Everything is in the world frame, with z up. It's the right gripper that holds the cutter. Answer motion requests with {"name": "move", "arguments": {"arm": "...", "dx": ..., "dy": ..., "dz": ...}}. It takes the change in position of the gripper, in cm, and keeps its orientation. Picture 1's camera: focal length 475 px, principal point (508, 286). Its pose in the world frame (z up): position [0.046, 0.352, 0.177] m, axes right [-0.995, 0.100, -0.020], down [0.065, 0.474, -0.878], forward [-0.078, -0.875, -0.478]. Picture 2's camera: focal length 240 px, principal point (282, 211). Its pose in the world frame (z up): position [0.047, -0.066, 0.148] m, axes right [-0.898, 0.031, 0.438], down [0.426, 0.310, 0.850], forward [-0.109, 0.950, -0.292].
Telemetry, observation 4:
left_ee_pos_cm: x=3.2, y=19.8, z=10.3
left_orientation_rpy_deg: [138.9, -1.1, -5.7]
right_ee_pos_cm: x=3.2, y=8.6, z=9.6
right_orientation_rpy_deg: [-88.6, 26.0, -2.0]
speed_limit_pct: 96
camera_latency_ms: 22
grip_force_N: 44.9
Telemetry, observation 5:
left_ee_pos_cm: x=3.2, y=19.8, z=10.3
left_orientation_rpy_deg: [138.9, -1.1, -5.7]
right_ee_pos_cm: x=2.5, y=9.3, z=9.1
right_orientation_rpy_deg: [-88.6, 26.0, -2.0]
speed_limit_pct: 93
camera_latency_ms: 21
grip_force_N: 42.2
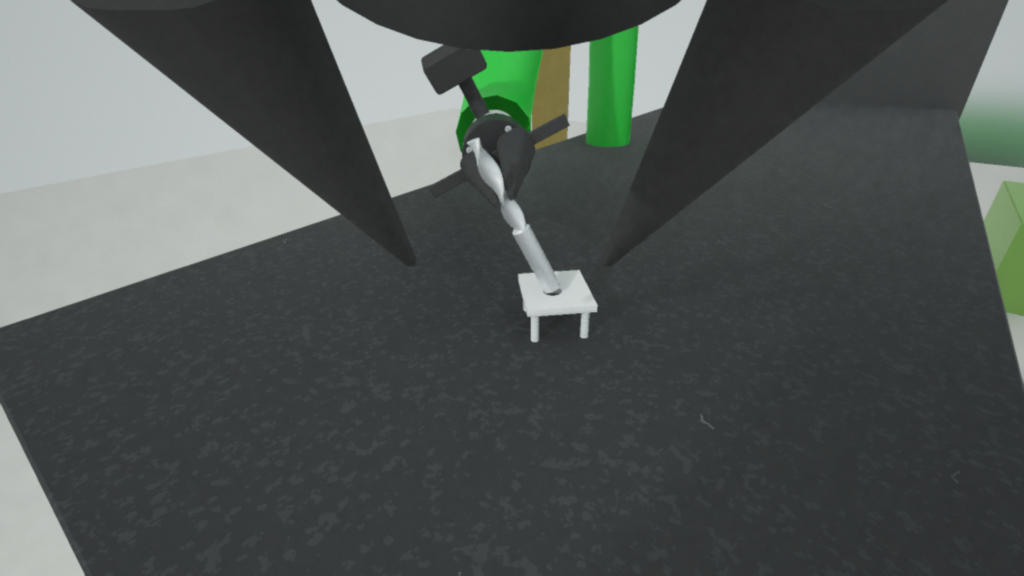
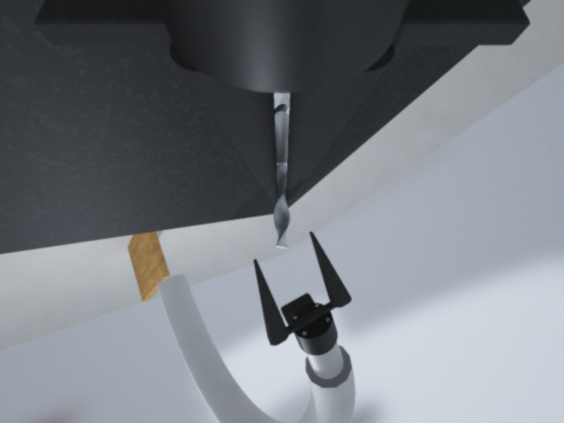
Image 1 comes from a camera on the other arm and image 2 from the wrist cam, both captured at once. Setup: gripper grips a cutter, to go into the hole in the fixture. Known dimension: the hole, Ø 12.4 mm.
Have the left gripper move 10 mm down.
{"name": "move", "arguments": {"arm": "left", "dx": 0.0, "dy": 0.0, "dz": -1.0}}
